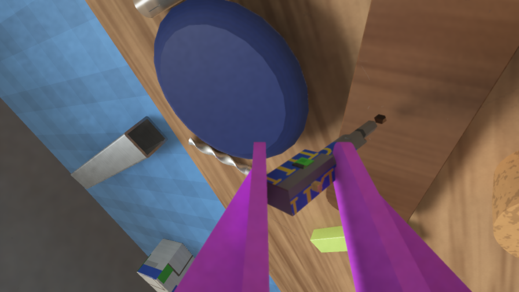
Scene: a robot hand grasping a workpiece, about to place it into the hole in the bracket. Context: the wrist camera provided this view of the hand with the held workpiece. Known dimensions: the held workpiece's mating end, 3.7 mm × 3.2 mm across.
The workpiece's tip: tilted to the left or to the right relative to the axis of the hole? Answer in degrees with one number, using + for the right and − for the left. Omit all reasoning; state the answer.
20
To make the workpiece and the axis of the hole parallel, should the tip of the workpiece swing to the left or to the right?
left
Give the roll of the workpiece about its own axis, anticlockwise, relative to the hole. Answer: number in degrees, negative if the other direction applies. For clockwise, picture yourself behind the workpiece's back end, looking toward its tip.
19
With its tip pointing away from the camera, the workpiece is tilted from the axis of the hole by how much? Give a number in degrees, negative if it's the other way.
6
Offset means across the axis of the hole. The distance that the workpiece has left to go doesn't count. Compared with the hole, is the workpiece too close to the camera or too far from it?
Too close
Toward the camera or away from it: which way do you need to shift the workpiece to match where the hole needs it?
Away
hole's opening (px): (380, 119)
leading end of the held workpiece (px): (372, 125)
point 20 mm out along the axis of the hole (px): (371, 156)
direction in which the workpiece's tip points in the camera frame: [0.72, -0.42, 0.56]
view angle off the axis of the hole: 34 degrees
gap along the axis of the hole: 8.4 mm
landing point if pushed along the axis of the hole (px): (375, 111)
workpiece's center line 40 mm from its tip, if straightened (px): (343, 225)
